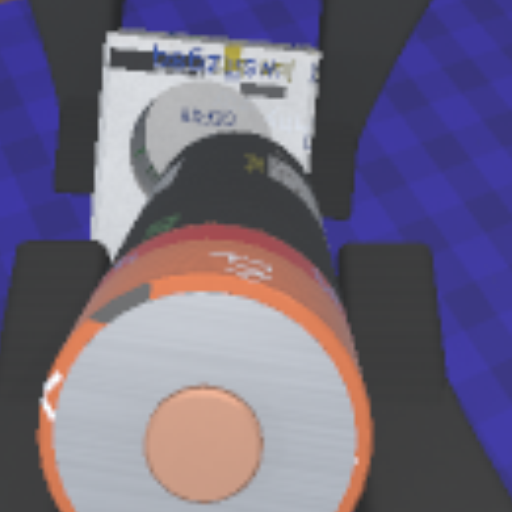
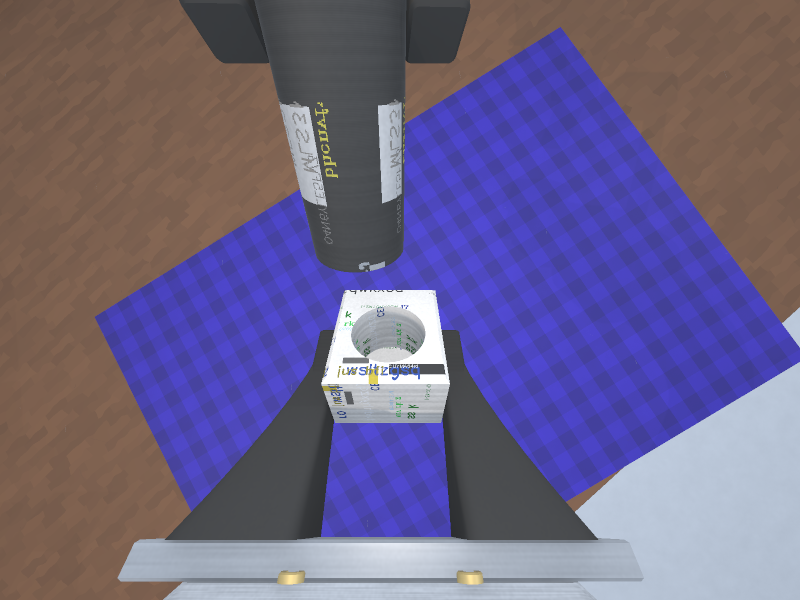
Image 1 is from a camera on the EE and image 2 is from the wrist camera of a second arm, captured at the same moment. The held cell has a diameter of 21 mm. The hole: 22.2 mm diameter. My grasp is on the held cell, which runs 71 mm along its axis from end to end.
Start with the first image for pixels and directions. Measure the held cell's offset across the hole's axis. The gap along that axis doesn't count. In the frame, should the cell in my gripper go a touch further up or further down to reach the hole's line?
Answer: up

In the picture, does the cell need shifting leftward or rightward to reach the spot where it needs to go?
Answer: It needs shifting leftward.

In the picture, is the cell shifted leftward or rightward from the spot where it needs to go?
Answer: It's shifted rightward.

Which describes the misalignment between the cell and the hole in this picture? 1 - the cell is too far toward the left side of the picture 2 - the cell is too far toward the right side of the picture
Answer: 2
